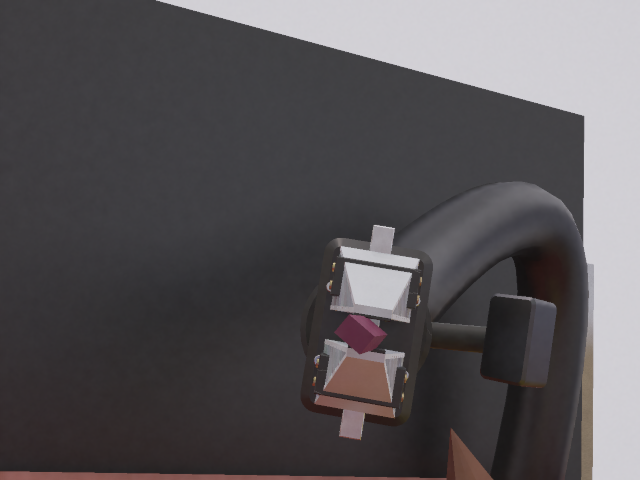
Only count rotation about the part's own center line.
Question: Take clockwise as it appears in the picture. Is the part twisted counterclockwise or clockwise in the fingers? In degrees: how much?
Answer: clockwise, 31°
